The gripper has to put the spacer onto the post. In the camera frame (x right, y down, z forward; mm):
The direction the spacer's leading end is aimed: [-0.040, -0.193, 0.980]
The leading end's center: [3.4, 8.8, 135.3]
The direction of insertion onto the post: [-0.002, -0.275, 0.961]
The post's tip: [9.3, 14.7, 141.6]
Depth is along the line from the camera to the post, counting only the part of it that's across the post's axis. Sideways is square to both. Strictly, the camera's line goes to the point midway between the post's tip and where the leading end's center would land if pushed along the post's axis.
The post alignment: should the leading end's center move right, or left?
Right

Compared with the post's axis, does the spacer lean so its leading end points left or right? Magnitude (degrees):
Left, 3°

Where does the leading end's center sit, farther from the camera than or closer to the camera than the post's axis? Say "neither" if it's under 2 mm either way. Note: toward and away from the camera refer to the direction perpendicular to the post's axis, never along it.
Closer

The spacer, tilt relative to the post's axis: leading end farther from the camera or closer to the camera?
Farther
